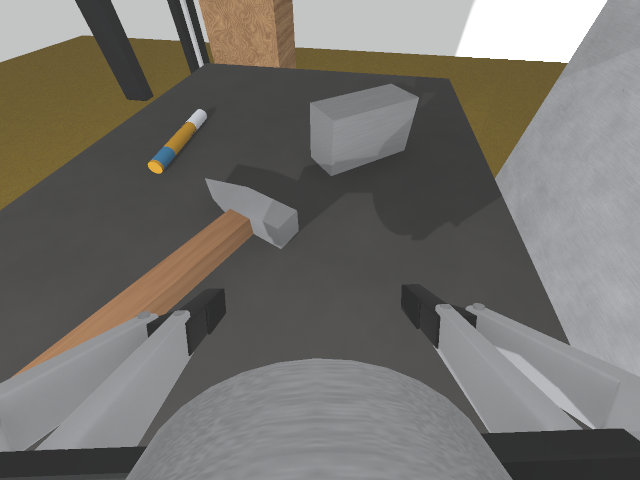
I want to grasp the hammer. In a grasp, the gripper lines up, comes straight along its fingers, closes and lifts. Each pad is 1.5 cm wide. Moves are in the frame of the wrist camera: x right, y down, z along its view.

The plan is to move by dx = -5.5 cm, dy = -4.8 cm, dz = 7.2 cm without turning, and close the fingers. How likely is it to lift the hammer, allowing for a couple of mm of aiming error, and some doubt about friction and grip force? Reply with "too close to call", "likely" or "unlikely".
unlikely

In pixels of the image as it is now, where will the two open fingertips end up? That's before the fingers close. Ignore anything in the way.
[192, 226] and [312, 224]

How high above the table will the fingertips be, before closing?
2.3 cm

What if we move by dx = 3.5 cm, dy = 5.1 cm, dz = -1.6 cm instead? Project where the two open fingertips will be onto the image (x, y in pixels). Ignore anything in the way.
[281, 405] and [477, 399]

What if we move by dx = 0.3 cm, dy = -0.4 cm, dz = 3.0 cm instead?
[245, 285] and [392, 282]

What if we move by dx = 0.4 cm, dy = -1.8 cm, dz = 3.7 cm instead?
[249, 264] and [391, 261]

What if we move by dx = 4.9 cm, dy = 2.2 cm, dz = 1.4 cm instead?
[310, 330] and [469, 326]

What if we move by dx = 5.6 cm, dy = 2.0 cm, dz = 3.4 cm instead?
[320, 317] and [463, 313]

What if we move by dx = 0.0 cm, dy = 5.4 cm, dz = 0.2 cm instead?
[226, 390] and [399, 385]
